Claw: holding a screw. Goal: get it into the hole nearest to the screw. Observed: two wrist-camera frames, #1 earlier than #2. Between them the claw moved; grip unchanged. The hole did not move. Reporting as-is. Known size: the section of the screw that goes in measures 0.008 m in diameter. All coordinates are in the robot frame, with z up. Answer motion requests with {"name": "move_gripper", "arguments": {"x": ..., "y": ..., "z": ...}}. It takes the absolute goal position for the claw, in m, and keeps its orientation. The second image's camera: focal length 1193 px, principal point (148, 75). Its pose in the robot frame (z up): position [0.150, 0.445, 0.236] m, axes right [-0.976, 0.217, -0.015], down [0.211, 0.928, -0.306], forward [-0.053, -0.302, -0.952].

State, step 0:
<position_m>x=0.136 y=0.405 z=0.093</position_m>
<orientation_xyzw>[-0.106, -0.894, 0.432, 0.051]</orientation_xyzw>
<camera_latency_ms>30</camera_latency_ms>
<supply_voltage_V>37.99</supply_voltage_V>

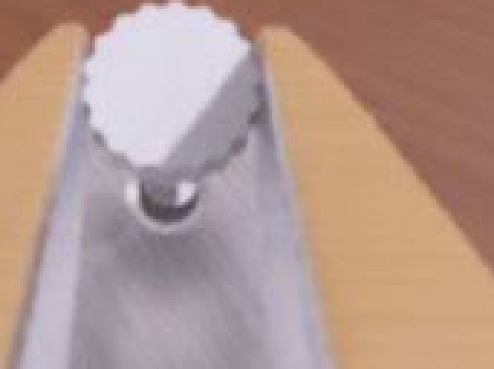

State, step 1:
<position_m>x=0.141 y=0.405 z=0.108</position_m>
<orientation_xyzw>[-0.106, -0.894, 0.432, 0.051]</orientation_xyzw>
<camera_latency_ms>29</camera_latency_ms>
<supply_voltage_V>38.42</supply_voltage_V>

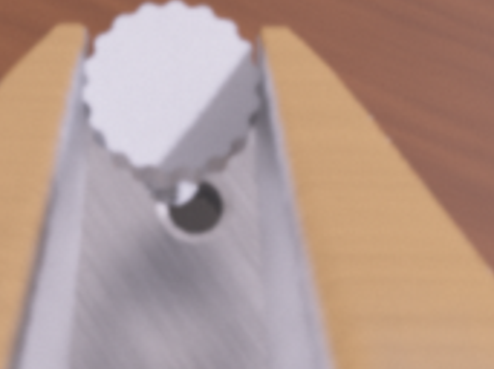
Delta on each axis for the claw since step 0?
x=0.005 y=0.000 z=0.015

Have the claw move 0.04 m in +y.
{"name": "move_gripper", "arguments": {"x": 0.141, "y": 0.445, "z": 0.108}}
